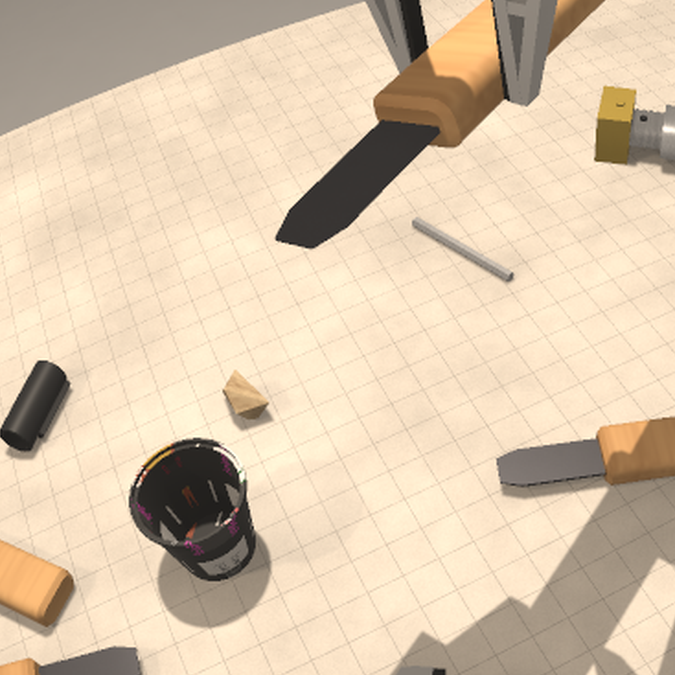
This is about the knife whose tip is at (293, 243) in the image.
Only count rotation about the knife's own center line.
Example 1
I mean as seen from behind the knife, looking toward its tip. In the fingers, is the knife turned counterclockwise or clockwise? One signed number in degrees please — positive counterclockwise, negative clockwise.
-9.7
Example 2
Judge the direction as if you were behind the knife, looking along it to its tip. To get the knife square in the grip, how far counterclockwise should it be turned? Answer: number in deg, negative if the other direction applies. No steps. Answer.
9.7
